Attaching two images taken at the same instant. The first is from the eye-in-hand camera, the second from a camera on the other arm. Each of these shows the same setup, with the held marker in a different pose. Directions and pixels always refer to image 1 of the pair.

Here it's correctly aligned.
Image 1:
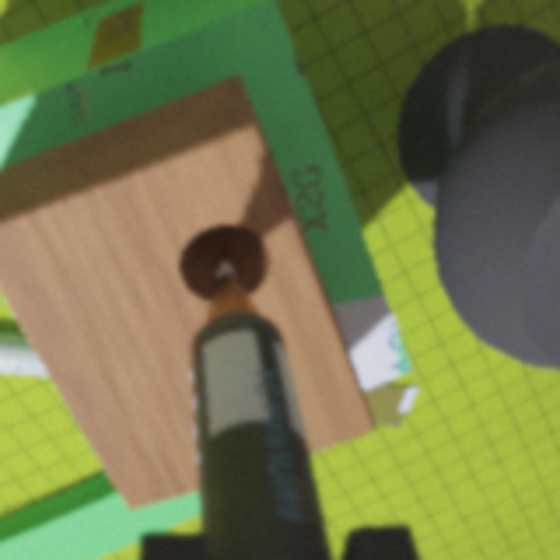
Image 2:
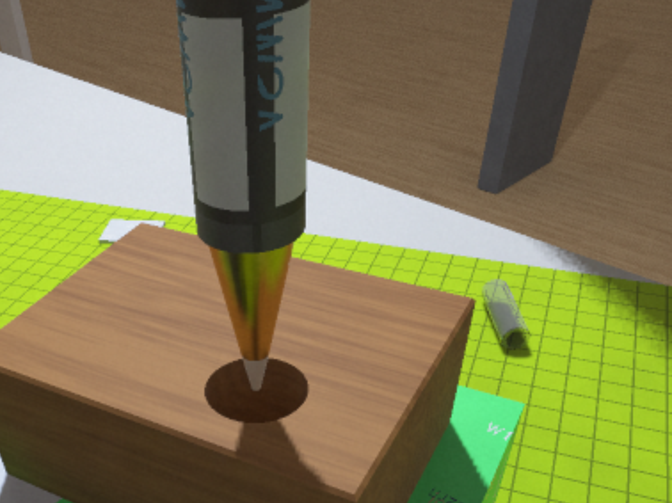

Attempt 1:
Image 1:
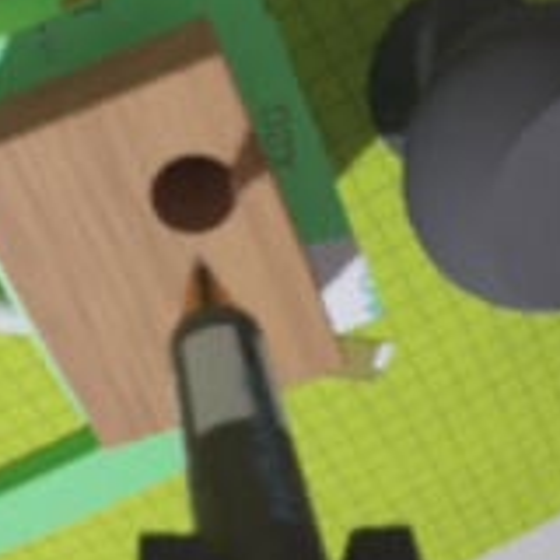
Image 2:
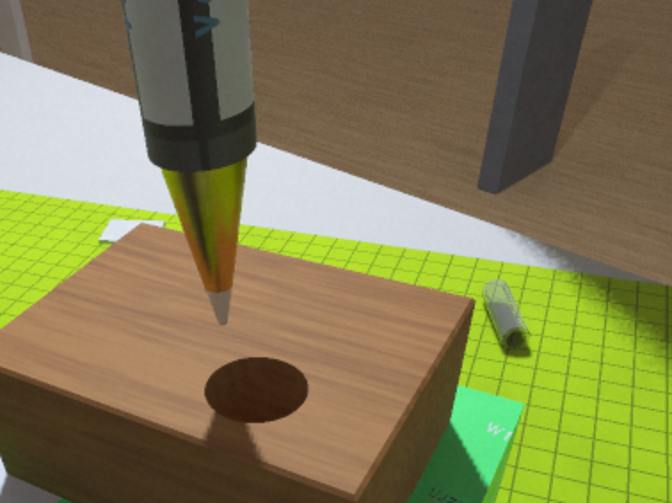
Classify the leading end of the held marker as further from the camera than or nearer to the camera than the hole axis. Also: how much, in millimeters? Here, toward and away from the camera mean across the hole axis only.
Further, 9 mm
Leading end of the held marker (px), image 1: (196, 254)

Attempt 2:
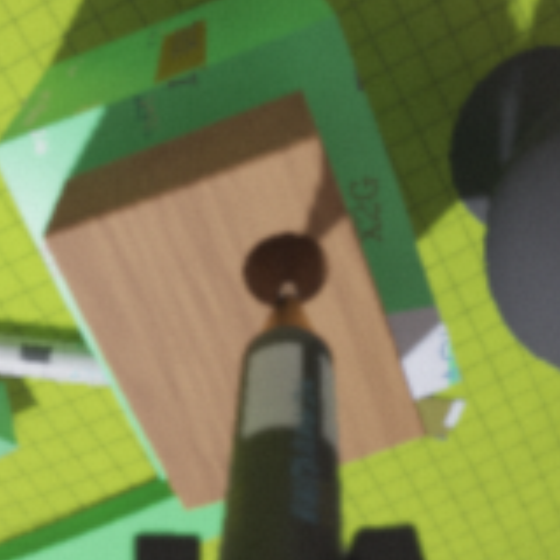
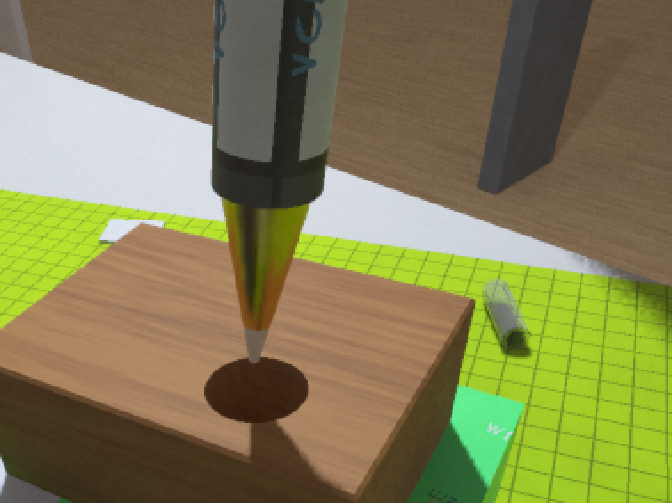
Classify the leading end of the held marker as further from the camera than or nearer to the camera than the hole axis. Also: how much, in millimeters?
0 mm
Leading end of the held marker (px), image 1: (288, 286)
